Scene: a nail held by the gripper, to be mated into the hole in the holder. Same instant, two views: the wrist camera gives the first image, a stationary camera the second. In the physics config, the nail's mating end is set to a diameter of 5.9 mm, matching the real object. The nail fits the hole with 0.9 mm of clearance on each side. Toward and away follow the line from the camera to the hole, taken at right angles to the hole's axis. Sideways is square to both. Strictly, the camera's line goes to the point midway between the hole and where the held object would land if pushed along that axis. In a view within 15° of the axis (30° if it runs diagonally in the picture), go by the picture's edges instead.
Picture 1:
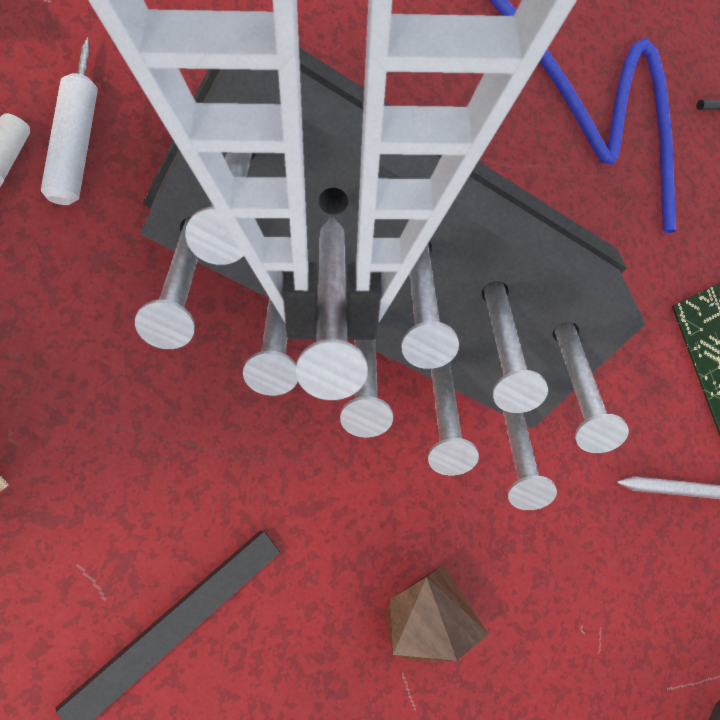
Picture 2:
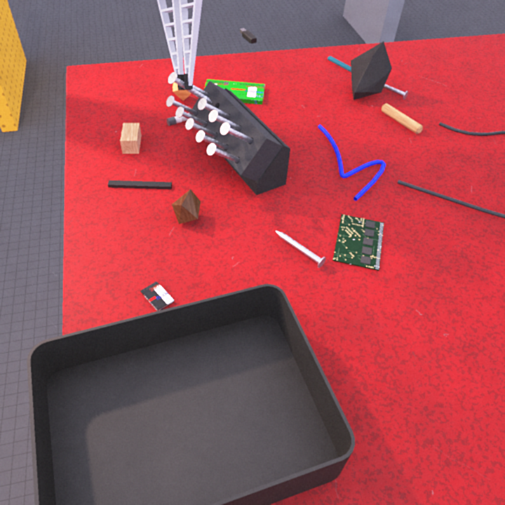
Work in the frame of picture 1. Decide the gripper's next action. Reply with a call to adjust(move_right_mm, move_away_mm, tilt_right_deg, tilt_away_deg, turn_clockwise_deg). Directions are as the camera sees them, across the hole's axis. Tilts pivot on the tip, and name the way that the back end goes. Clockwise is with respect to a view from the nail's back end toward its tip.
adjust(0.1, 0.0, -1, 4, 0)

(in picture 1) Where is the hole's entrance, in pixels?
[333, 201]

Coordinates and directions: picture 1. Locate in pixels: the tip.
[332, 217]

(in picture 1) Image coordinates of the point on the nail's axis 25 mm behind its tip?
[332, 266]

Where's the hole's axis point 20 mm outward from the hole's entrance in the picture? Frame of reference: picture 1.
[331, 241]

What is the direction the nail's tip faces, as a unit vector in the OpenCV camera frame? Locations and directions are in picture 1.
[-0.03, -0.58, 0.81]

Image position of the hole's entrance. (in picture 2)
[217, 105]

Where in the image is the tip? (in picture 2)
[212, 103]

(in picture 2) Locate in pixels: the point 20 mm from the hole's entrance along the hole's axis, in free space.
[205, 99]

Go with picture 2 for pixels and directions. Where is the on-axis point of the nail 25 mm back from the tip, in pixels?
[197, 94]

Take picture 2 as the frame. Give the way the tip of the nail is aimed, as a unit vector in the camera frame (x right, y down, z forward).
[0.62, 0.20, 0.76]

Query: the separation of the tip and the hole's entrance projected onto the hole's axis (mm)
9

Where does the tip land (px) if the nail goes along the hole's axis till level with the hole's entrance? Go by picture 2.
[217, 105]

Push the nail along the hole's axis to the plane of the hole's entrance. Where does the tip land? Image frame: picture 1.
[332, 201]

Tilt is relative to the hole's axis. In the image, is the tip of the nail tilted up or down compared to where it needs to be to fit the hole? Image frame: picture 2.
down

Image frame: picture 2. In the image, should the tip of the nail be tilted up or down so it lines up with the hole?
up
